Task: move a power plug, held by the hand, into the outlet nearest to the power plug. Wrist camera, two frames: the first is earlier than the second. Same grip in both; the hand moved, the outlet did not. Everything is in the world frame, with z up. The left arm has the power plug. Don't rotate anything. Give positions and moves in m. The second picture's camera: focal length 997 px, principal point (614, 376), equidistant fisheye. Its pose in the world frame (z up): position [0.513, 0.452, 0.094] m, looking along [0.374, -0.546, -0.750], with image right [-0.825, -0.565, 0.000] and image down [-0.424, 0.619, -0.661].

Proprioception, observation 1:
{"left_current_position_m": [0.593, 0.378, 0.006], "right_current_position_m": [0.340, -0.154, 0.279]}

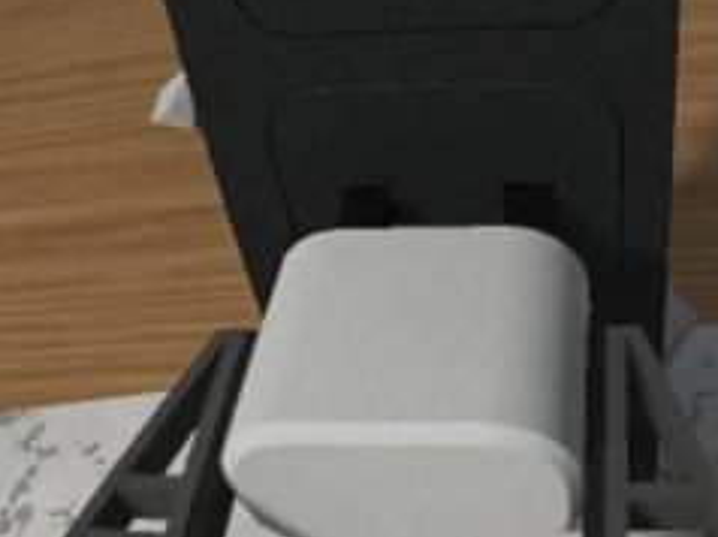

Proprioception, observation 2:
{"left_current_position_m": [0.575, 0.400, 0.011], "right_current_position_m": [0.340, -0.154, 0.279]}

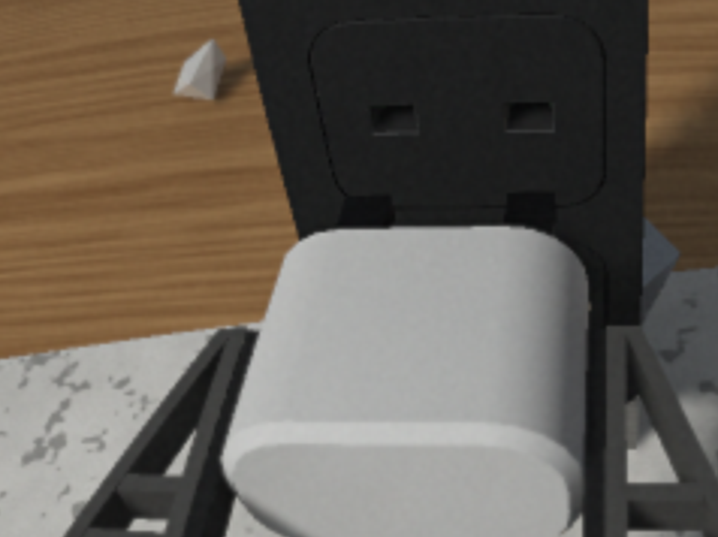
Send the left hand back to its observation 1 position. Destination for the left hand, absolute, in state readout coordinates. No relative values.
[0.593, 0.378, 0.006]
